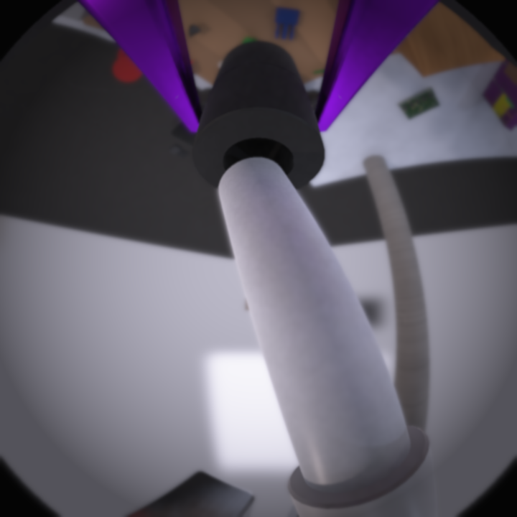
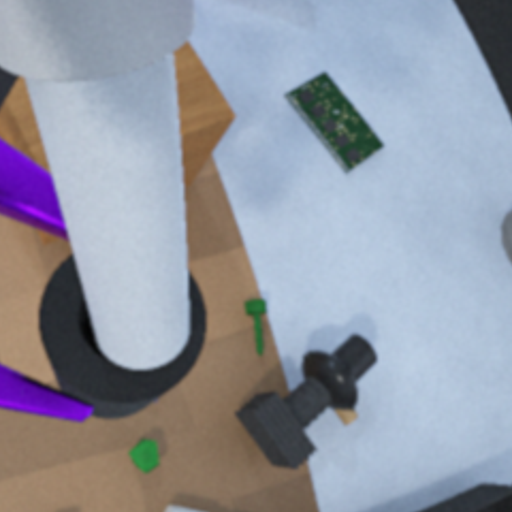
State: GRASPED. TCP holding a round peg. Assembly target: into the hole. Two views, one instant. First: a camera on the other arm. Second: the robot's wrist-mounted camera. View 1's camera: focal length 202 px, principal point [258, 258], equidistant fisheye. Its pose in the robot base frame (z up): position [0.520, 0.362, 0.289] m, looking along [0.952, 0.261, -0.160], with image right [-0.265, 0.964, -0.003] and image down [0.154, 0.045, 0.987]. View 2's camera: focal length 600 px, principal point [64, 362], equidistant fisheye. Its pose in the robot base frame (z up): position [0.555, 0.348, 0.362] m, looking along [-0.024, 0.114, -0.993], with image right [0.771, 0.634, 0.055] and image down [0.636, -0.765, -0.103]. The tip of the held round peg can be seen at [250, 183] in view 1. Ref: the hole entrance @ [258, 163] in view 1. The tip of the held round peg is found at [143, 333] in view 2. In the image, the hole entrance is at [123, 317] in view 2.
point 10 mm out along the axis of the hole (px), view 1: [258, 202]
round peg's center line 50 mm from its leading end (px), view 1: [348, 432]
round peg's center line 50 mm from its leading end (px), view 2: [99, 71]
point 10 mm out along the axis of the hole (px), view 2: [127, 303]
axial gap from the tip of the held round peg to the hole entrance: 2.6 mm
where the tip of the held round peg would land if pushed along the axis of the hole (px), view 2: [141, 336]
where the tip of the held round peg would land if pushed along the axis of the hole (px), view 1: [251, 175]
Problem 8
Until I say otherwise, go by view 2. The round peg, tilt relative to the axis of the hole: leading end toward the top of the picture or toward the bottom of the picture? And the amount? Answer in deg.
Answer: down, 22°
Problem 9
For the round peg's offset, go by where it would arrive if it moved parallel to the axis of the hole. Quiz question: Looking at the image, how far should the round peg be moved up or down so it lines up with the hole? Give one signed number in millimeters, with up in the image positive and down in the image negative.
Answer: +3.2 mm
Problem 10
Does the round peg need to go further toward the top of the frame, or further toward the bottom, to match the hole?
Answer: Further toward the top
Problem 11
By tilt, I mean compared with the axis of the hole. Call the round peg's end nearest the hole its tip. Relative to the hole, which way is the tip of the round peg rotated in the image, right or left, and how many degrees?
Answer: Right, 9 degrees
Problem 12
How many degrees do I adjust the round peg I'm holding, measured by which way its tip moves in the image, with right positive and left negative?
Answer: -9°
